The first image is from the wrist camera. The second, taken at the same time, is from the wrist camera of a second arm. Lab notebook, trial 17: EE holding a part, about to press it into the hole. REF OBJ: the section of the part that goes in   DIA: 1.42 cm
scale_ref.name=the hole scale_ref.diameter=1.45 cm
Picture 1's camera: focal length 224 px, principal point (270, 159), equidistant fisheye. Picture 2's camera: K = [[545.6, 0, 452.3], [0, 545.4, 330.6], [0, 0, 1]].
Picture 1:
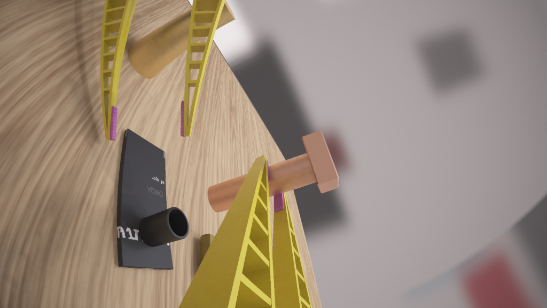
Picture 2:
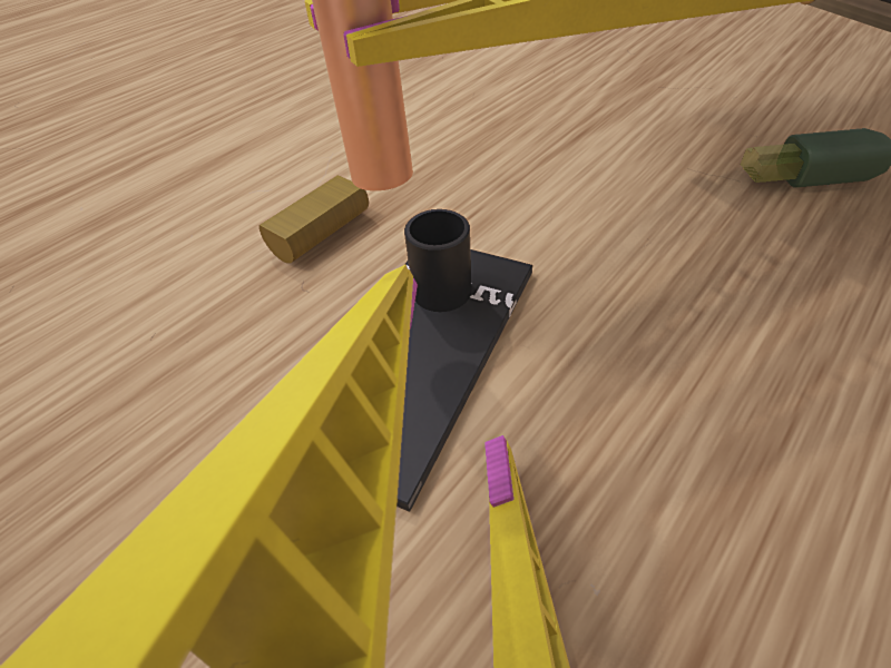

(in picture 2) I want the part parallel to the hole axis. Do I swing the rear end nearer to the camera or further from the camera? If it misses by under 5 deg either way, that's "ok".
ok
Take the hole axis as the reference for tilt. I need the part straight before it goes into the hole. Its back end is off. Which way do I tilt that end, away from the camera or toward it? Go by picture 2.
Toward the camera.
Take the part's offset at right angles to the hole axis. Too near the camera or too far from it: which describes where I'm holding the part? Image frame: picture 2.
Too near the camera.
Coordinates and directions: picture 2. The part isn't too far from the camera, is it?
No, it isn't.
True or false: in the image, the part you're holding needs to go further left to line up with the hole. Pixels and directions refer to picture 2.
False
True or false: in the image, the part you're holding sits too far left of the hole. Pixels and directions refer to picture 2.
True
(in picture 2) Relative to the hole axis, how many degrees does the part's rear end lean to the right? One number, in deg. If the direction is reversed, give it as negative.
-1
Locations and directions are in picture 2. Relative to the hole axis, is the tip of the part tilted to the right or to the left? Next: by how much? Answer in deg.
right, 1 deg
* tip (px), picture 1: (214, 199)
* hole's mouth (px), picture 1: (178, 222)
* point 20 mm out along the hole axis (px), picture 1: (209, 212)
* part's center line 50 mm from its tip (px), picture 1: (309, 168)
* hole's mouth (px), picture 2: (436, 227)
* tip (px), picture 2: (382, 174)
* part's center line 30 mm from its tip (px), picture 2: (357, 31)
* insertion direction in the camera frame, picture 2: [0.04, 0.67, 0.74]
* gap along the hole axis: 19.2 mm
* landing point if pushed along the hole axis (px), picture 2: (392, 240)
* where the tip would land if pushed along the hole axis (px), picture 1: (187, 209)
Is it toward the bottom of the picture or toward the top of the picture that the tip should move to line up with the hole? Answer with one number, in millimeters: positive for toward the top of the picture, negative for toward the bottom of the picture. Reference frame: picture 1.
-5.0
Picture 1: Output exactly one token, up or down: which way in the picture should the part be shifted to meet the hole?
down
